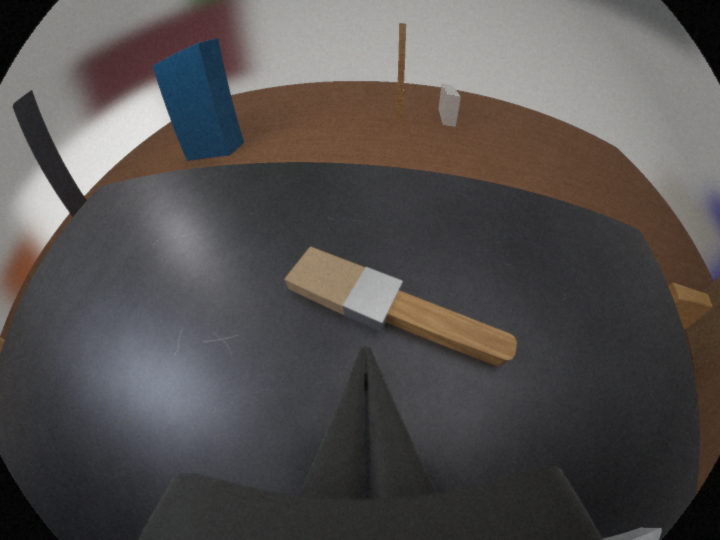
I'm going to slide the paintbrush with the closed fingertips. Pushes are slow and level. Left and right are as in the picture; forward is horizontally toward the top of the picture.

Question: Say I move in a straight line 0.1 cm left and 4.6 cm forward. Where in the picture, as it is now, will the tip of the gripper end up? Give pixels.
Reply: (363, 287)

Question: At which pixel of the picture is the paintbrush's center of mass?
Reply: (389, 304)

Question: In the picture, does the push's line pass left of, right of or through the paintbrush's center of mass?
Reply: Left of it

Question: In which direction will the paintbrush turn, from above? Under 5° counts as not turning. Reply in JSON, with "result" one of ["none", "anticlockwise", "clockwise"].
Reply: {"result": "clockwise"}

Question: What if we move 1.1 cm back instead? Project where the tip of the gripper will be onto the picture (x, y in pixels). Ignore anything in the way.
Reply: (365, 373)
